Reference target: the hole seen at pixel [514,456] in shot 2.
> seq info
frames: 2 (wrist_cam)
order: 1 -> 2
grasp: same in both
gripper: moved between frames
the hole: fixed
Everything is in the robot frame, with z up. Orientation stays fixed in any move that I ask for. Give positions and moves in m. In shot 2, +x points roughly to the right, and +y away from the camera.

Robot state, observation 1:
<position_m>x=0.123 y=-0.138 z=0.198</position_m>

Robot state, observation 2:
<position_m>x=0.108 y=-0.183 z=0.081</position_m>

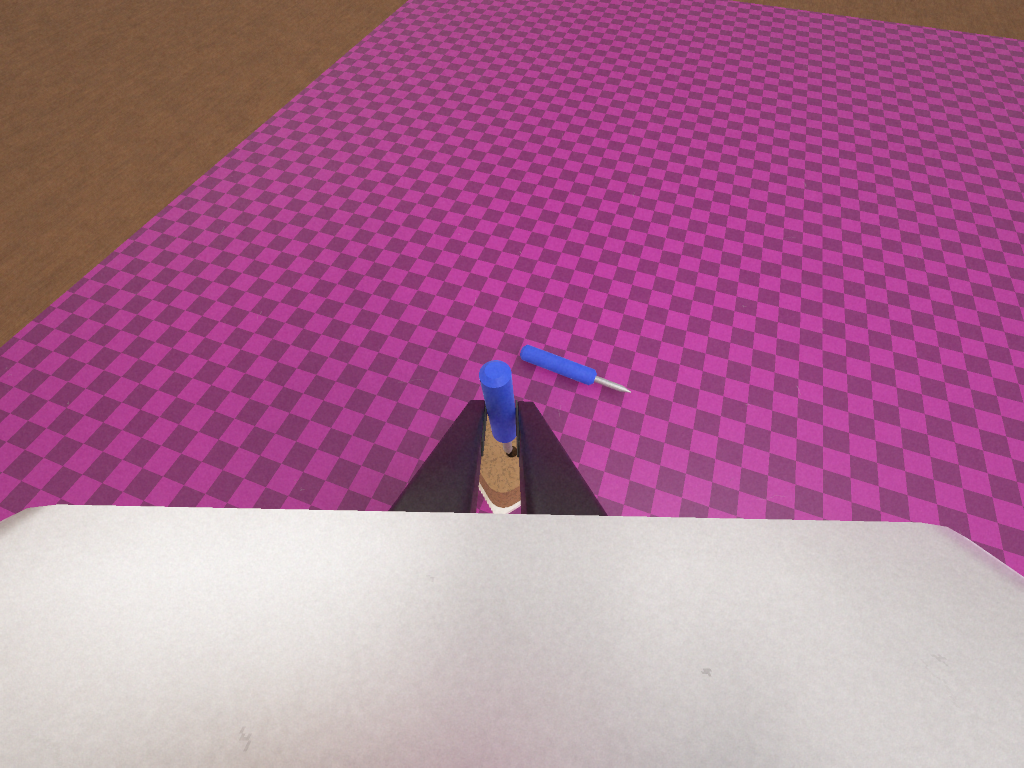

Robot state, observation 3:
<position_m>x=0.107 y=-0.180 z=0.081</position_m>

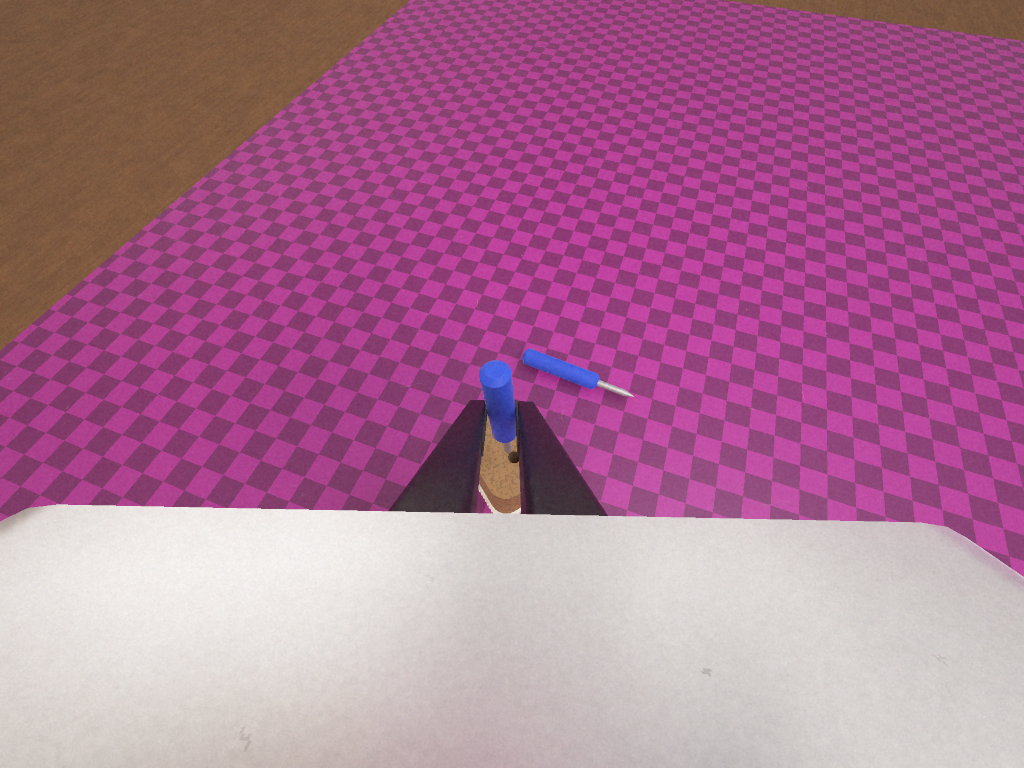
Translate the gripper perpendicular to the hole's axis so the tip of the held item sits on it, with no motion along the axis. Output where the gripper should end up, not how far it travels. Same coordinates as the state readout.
x=0.110 y=-0.177 z=0.081
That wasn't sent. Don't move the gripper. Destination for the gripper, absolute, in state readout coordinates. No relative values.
x=0.107 y=-0.180 z=0.081
